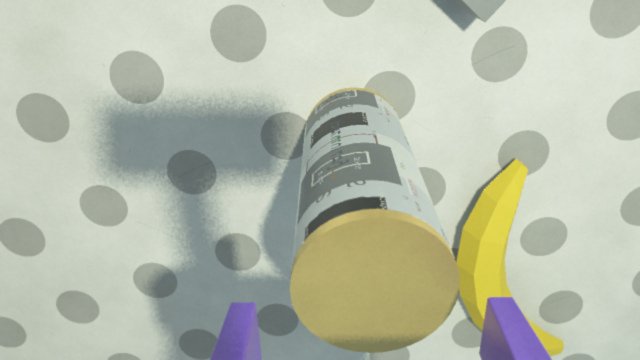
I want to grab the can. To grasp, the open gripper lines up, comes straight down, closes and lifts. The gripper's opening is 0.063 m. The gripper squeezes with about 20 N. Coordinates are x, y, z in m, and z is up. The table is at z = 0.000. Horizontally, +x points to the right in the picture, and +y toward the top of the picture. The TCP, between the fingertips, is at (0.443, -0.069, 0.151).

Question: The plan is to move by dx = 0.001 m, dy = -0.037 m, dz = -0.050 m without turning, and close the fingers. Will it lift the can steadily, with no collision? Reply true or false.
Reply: false

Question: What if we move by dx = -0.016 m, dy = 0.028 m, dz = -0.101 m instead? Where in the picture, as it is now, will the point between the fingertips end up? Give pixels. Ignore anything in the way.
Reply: (317, 115)

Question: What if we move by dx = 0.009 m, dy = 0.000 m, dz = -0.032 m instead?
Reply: (387, 262)

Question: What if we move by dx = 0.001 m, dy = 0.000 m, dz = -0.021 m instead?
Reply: (366, 282)

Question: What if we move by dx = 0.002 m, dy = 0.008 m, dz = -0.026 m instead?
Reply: (371, 252)

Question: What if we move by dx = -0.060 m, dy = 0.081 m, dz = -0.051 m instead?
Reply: (169, 2)

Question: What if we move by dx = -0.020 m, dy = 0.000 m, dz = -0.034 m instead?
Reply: (304, 257)

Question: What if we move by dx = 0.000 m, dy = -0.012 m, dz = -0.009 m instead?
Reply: (366, 337)

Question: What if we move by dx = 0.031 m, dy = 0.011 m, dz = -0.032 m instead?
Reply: (456, 234)
